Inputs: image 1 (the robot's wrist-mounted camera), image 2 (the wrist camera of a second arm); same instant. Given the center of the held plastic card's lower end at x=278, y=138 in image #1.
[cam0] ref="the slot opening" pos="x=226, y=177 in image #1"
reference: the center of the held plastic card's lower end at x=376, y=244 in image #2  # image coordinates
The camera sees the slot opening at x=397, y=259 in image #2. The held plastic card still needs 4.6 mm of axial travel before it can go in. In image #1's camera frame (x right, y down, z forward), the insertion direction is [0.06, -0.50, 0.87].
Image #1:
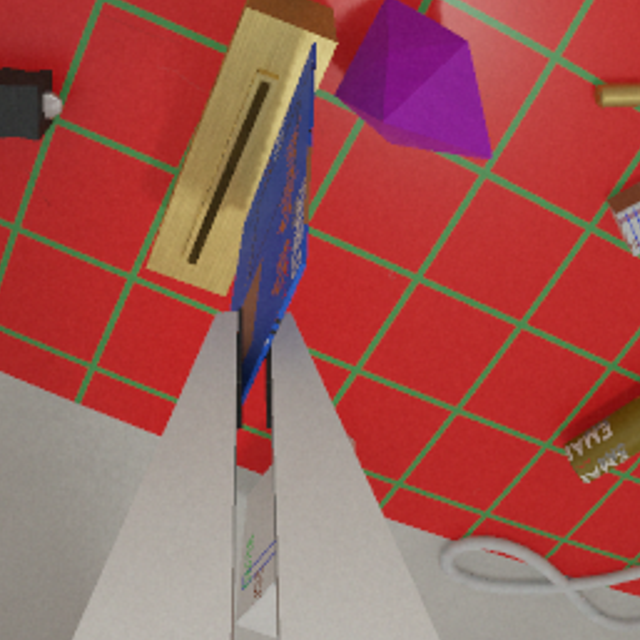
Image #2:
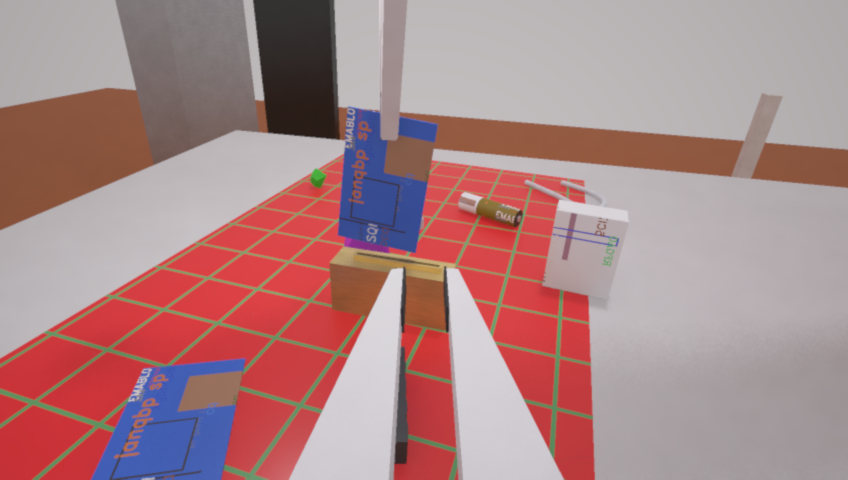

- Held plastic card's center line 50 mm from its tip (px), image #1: x=263, y=259
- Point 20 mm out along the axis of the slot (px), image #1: x=218, y=212
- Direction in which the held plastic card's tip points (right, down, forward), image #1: [0.08, -0.59, 0.80]
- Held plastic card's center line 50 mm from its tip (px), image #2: x=385, y=173
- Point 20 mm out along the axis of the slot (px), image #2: x=397, y=231
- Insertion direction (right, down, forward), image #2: [-0.04, 0.89, 0.46]
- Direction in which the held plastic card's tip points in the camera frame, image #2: [-0.16, 0.88, 0.46]
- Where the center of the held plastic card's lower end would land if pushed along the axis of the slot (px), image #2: x=376, y=250
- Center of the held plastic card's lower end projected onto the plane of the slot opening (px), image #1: x=278, y=131

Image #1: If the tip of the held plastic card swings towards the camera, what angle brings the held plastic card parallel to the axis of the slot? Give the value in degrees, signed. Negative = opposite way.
-6

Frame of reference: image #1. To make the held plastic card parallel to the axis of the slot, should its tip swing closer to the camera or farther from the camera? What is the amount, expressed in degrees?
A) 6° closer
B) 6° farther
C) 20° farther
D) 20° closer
B

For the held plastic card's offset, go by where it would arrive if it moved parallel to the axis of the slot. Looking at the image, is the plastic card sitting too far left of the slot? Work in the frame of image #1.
No

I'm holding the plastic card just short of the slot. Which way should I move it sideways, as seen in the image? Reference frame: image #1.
Left.

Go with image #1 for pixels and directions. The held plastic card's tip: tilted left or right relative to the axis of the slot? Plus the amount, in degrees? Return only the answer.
0°

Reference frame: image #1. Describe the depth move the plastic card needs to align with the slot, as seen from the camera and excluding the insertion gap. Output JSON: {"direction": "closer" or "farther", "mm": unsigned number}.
{"direction": "farther", "mm": 15}

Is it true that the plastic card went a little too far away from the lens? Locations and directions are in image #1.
No

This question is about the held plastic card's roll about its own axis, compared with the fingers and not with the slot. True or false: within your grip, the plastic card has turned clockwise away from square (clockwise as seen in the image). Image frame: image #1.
True

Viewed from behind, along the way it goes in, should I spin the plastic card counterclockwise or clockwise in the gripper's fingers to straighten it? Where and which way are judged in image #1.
counterclockwise

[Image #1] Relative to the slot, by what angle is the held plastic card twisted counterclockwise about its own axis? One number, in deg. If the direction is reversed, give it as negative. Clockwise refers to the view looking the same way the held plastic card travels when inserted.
3

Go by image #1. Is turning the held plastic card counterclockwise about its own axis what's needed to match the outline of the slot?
No
